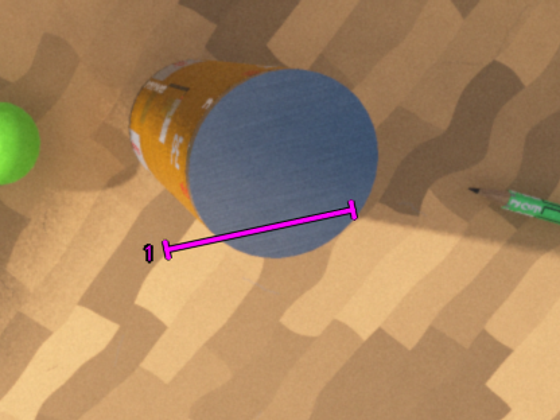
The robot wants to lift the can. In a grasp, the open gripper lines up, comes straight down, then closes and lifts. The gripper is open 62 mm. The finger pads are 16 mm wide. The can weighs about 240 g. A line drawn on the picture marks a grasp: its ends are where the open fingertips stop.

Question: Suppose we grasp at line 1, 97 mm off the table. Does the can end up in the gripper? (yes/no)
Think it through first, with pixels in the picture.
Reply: Open fingertips: [166, 249] and [352, 209]
Way in: clear.
The fingers overlap it by 37 mm from their tips.
They meet a corner or a slope.
That's too steep for friction to hold.
Answer: no
